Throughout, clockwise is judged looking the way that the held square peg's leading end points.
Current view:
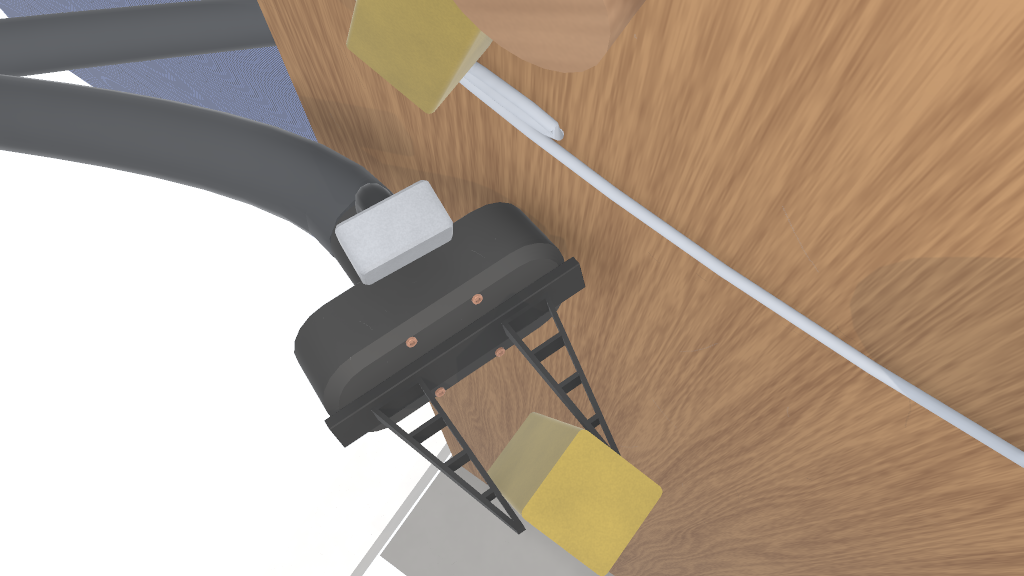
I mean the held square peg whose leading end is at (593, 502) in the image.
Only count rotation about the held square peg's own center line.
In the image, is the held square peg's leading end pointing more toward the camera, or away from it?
Toward
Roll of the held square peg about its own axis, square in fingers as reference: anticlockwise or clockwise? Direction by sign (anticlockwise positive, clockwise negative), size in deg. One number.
-19.2
